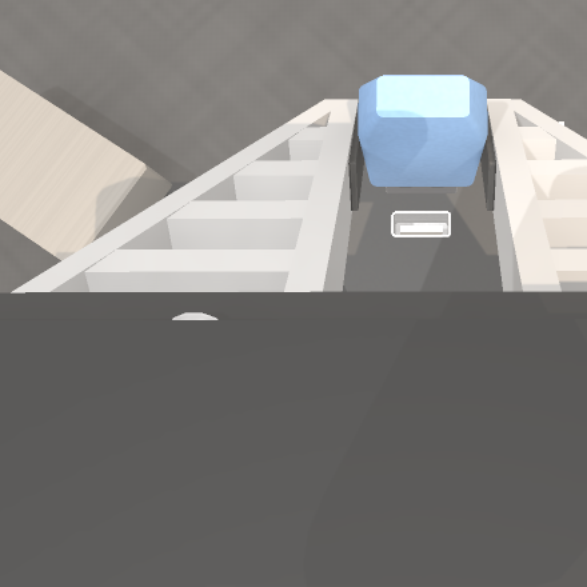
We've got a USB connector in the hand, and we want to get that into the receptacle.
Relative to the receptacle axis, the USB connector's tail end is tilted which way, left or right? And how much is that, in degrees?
0.2° right
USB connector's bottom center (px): [421, 180]
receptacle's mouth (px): [421, 224]
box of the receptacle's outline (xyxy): [393, 213, 449, 235]
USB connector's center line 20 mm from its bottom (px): [422, 150]
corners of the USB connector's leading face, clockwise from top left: [386, 168], [456, 168], [456, 193], [386, 193]
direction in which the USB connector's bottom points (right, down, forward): [0.00, 0.27, 0.96]
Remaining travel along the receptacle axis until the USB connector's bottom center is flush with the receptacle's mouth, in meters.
Hard to tell when looking along the axis: about 0.031 to 0.050 m. A look from the side would help.
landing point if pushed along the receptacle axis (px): [421, 224]
